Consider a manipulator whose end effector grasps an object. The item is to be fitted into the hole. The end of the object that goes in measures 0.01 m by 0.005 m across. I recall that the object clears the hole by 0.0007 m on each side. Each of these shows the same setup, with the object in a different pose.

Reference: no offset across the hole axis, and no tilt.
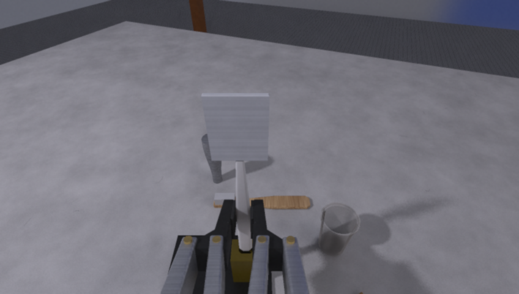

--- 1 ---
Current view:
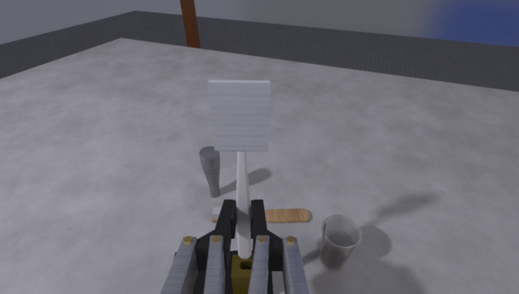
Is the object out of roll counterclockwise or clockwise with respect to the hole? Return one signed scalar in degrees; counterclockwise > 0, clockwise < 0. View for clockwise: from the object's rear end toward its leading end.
-1.6
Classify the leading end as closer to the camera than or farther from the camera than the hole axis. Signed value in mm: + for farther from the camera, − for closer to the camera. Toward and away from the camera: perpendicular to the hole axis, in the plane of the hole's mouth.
3.3
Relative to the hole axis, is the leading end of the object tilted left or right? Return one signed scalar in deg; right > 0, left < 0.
-0.9

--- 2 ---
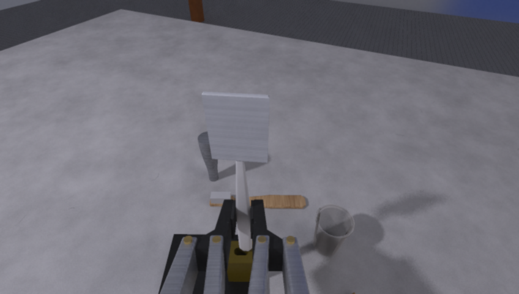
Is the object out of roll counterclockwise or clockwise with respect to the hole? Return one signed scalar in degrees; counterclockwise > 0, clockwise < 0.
-5.9
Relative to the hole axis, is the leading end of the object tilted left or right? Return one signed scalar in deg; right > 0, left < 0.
0.7

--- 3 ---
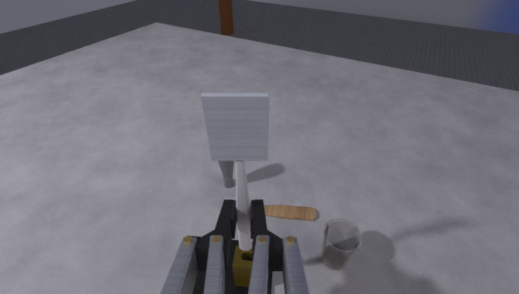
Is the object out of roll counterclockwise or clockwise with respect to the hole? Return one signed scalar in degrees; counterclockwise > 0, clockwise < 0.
5.7
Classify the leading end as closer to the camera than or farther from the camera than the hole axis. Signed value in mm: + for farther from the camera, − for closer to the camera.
-1.2
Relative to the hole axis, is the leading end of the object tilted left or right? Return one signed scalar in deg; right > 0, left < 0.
0.0

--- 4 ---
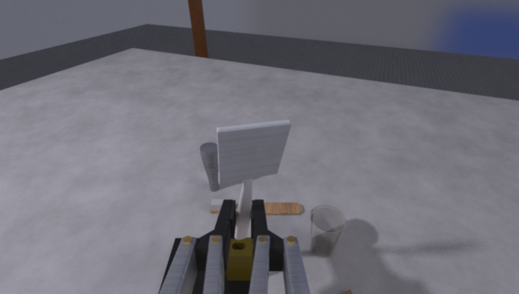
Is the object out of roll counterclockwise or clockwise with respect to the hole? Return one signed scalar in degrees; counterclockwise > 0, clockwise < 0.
14.5
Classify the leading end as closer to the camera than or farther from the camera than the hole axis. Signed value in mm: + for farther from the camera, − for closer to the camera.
-0.4
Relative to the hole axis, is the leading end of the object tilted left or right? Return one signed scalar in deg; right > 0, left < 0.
-3.5

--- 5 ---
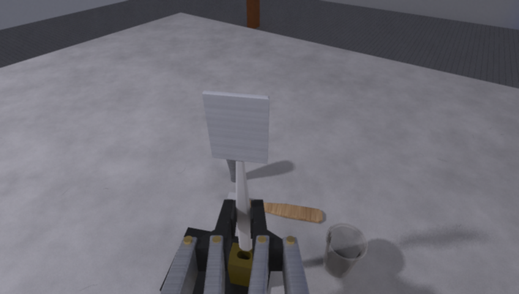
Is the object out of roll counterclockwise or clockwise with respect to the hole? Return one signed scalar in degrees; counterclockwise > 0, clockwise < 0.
2.0
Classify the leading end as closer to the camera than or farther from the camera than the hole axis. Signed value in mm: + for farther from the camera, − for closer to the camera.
1.6
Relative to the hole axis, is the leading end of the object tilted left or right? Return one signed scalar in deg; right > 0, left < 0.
-0.2

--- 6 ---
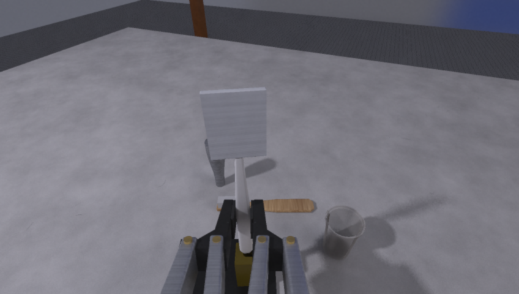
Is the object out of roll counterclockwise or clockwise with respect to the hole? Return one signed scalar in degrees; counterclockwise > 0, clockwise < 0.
6.2
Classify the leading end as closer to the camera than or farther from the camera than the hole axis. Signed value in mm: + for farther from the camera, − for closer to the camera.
1.1
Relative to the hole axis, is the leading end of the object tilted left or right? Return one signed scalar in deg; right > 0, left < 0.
0.3

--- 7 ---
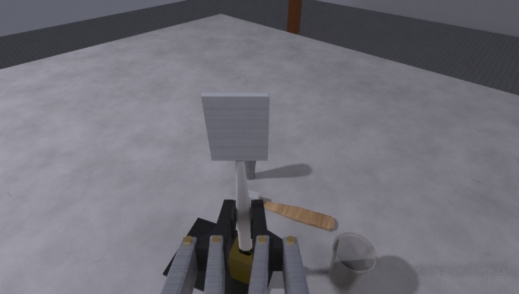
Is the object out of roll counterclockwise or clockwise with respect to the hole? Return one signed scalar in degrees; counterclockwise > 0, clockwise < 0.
19.9
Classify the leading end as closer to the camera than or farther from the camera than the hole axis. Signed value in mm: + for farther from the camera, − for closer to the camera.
0.3
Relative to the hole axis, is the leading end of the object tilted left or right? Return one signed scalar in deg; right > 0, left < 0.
0.0
